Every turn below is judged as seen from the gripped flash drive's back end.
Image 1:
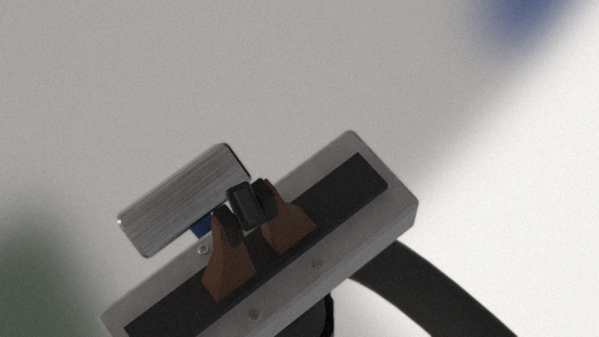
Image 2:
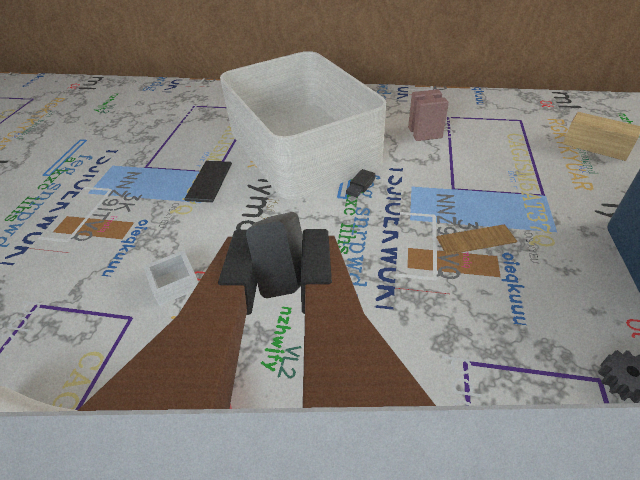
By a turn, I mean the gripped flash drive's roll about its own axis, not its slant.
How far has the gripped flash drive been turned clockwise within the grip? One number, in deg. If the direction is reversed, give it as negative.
-12
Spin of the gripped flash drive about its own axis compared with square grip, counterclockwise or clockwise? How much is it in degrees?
counterclockwise, 12 degrees
